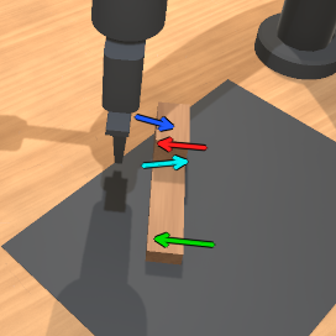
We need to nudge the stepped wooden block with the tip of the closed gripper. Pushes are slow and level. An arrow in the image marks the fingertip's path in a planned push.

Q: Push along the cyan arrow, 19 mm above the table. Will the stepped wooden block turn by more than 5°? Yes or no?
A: No
